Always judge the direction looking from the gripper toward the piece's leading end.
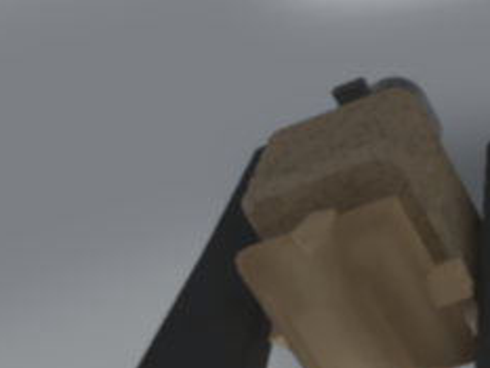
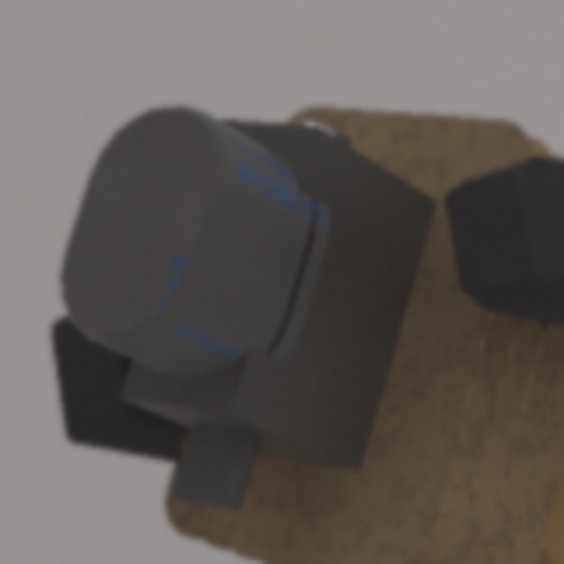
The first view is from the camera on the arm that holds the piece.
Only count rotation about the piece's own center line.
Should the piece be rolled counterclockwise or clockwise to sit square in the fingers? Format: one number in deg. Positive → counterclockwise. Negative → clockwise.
-22
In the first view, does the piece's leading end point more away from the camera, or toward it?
away
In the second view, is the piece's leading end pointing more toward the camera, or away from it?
toward
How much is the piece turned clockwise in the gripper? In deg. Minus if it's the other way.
-22
